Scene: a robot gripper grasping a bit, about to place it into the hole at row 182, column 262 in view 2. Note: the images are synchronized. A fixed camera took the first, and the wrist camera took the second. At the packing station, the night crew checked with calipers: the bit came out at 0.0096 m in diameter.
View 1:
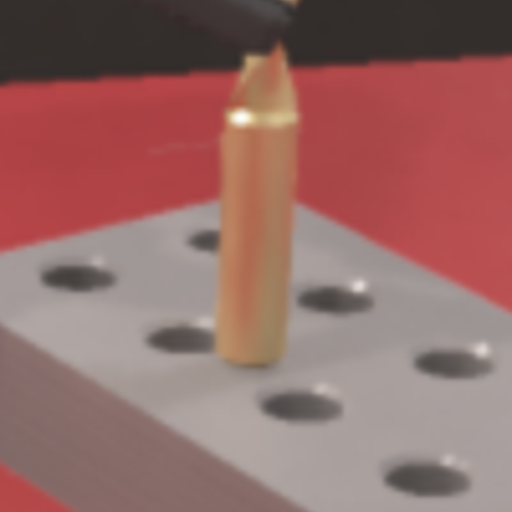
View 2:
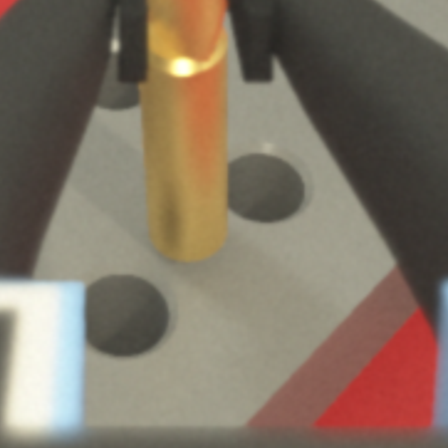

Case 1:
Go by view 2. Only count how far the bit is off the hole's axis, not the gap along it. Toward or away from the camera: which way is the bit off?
Toward the camera
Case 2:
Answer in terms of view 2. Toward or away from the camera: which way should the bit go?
Away from the camera
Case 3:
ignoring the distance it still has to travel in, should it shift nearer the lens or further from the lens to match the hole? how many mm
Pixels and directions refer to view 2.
further from the lens, 10 mm
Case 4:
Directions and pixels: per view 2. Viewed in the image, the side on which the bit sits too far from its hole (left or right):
Left
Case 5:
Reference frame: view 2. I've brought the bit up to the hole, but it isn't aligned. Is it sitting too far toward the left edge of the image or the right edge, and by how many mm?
The left edge, 8 mm
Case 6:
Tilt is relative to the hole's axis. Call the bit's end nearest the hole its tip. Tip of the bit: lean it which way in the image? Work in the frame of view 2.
Left
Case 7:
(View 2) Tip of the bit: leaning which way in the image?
Right
